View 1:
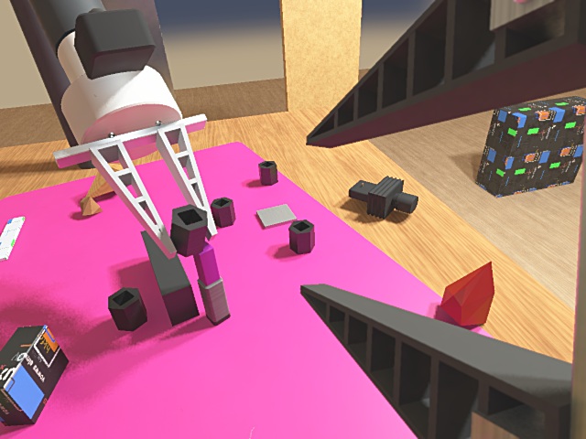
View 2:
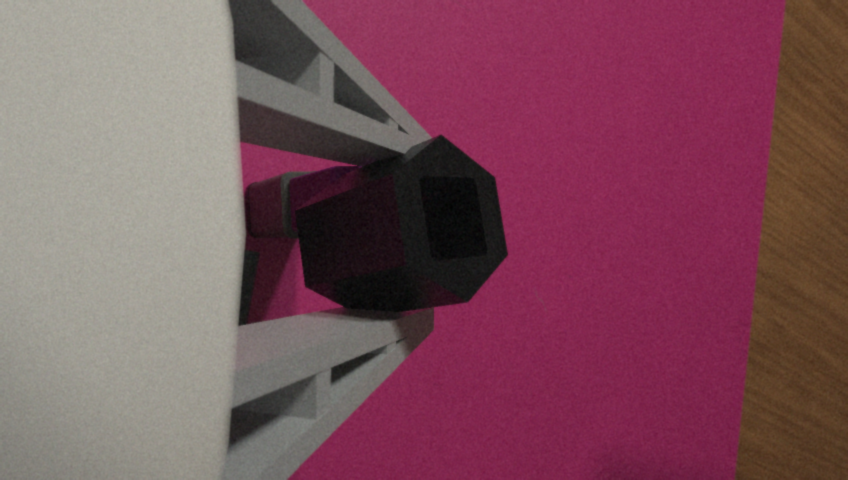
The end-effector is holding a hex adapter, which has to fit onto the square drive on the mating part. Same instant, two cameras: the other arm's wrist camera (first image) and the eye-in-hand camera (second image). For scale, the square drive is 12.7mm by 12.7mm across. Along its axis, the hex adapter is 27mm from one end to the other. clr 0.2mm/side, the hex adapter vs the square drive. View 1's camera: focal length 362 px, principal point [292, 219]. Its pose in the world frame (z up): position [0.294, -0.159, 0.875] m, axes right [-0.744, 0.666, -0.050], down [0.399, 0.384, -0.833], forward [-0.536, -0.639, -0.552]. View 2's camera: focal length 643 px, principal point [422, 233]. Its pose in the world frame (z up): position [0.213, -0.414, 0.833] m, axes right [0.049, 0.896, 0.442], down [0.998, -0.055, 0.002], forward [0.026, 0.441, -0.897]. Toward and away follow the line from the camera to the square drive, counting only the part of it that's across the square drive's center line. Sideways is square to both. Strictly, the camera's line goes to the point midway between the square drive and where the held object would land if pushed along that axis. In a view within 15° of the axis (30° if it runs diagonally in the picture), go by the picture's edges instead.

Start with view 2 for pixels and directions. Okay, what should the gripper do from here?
Swing the hex adapter's rear end 9° down in the image and 18° toward the camera, pivoting on its leading end. Move the hex adapter 9 mm up in the image and 5 mm away from the camera. Then slide it straight on.
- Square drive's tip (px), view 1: [201, 246]
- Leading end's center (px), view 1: [186, 243]
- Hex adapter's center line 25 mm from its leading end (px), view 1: [189, 218]
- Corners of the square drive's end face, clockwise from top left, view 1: [191, 246], [204, 240], [212, 246], [199, 253]
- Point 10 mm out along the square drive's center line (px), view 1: [199, 236]
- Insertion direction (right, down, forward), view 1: [0.05, 0.83, 0.55]
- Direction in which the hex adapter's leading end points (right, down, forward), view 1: [-0.28, 0.73, 0.62]
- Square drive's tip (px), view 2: [363, 197]
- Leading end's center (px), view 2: [352, 245]
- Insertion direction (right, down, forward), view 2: [-0.44, 0.00, 0.90]
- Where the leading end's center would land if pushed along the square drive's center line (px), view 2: [343, 244]
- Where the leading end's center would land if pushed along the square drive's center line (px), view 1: [187, 249]

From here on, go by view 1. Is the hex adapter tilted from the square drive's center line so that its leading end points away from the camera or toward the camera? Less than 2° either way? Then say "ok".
Away

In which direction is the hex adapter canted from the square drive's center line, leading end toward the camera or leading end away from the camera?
Away
